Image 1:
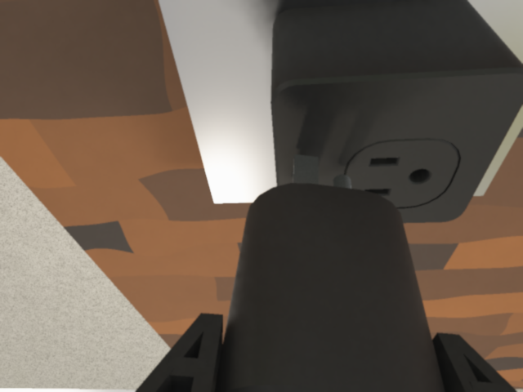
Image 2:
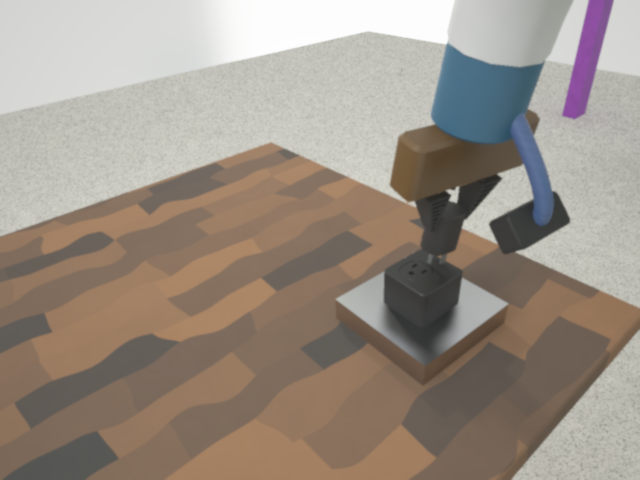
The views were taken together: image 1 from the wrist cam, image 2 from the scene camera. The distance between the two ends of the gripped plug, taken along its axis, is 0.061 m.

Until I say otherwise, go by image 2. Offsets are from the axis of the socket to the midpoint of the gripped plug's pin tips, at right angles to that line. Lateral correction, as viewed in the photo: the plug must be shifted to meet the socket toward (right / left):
Left

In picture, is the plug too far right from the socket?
Yes

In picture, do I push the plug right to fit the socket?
No

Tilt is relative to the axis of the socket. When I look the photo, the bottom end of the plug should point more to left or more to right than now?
right

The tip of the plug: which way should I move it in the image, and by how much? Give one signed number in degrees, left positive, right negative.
-7°

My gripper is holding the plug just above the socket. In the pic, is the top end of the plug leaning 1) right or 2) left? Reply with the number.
1

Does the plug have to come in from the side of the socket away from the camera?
Yes

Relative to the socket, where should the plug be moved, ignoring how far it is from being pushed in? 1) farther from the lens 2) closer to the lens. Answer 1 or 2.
2

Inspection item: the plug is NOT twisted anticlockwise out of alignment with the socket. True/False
True
